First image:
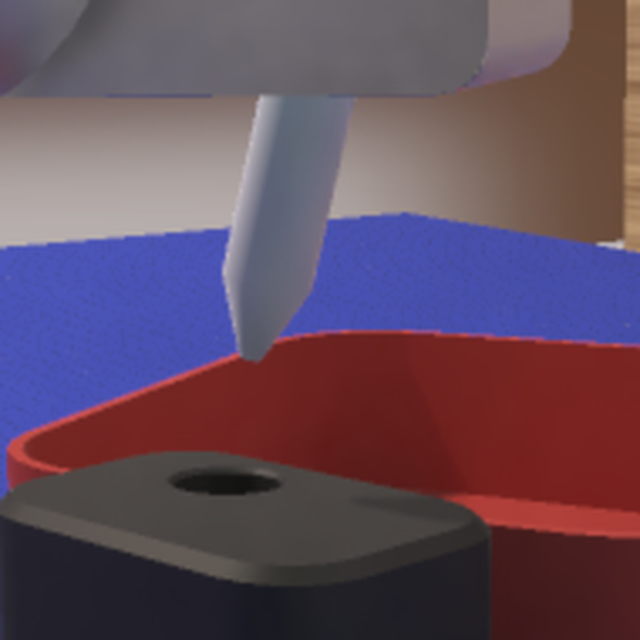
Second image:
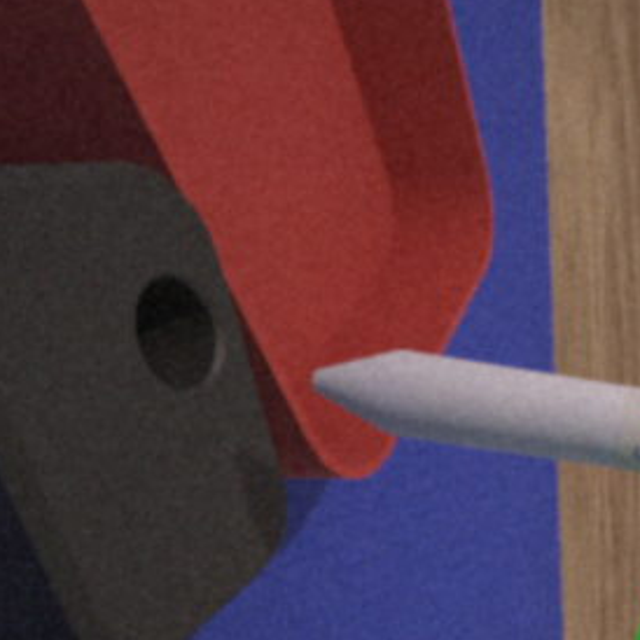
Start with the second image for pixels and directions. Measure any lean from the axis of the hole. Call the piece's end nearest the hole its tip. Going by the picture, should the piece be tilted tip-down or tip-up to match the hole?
tip-down

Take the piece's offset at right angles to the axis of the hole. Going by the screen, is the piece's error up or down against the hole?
The error is down on the screen.

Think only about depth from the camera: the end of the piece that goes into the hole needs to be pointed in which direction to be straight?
Away from the camera

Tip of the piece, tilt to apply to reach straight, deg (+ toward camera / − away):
-9°

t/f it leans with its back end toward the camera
false
